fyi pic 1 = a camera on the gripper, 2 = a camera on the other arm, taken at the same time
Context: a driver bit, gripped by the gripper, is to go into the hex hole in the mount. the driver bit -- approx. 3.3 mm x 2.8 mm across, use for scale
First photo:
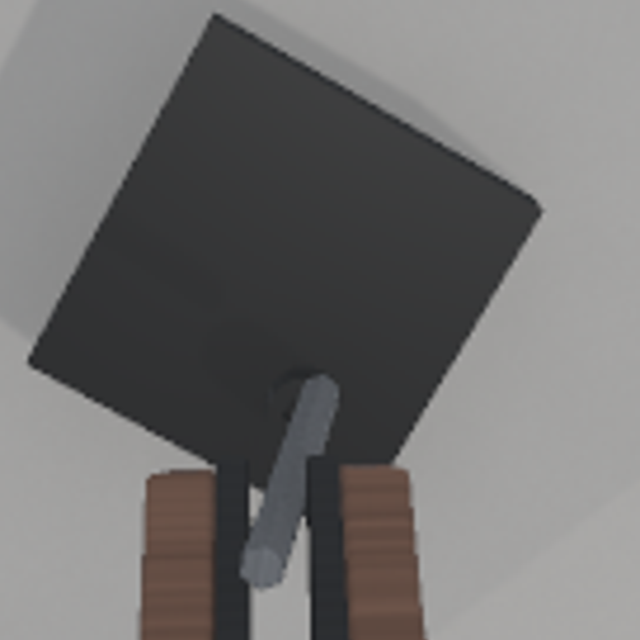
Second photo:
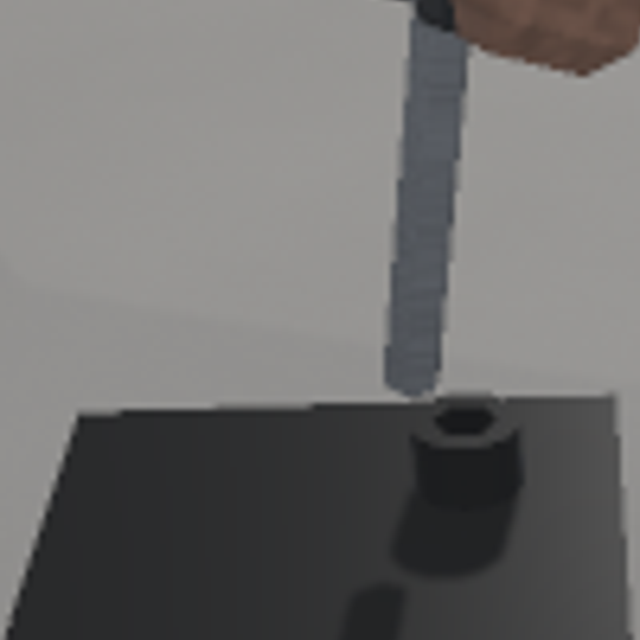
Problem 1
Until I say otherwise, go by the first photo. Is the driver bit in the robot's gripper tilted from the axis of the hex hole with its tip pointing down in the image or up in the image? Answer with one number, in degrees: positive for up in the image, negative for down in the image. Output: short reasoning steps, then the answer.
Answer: Tip at [321, 392]
30 mm back along its center line: [274, 532]
If it were straight, that would be at [332, 501]
The difference has a component of 33.1 px down in the image
At about 14.04 px/mm, that's 33.1 / 14.04 = 2.4 mm
Its rear end leans asin(2.4 / 30) = 5° that way, so its tip points up in the image
So: 5
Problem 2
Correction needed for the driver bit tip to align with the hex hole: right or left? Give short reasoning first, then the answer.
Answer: Tip at [321, 392], hex hole at [304, 415]
Gap along the axis ≈ 2.4 mm
Pushed straight in, it lands at [320, 385]
Its miss has a component of 15.9 px right
Scale that way ≈ 12.08 px/mm
Offset = 15.9 / 12.08 = 1.3 mm
So: Left
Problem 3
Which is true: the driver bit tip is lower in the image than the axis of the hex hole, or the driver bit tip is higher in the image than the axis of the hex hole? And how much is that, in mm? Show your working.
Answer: Tip at [321, 392], hex hole at [304, 415]
Gap along the axis ≈ 2.4 mm
Pushed straight in, it lands at [320, 385]
Its miss has a component of 29.7 px up in the image
Scale that way ≈ 11.81 px/mm
Offset = 29.7 / 11.81 = 2.5 mm
So: 2.5 mm higher
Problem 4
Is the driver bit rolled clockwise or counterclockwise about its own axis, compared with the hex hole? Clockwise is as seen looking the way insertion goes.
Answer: Counterclockwise
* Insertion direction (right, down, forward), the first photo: [-0.01, -0.30, 0.95]
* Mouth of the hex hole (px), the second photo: [465, 420]
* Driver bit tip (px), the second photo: [410, 383]
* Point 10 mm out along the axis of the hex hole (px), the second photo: [455, 256]
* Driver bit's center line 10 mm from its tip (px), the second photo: [424, 224]
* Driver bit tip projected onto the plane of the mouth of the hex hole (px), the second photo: [413, 422]
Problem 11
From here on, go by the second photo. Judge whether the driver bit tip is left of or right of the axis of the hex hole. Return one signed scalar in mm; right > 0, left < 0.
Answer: -2.8
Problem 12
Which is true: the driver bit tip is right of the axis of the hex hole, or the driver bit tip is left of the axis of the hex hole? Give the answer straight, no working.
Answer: Left
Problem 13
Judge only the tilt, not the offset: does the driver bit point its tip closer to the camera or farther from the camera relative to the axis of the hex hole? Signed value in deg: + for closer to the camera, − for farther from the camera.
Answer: -5
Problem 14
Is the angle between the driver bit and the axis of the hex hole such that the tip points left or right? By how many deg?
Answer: 7° left
